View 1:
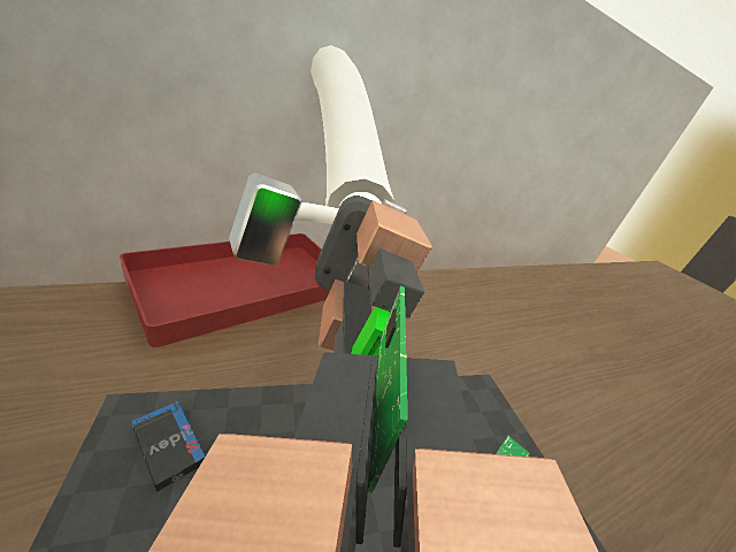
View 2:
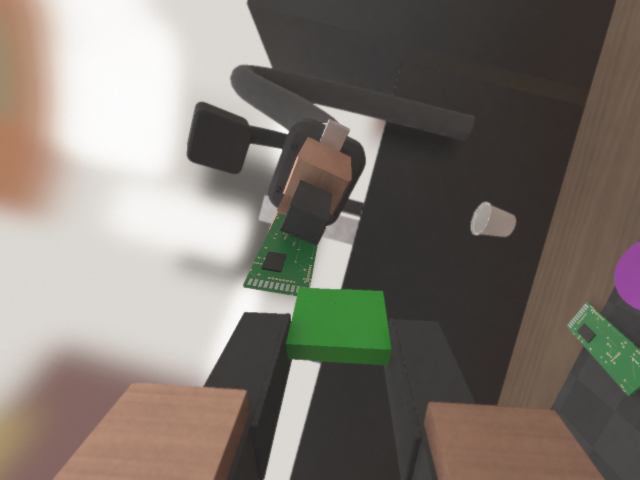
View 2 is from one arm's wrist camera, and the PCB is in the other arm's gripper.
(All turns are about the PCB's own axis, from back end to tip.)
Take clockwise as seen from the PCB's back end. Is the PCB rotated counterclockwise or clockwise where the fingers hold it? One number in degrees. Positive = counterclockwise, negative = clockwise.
-15

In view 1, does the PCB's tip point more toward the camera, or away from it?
away

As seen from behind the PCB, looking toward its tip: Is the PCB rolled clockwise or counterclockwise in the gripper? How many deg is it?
clockwise, 15°

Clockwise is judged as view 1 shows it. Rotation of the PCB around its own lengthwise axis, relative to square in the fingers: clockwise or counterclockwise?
clockwise
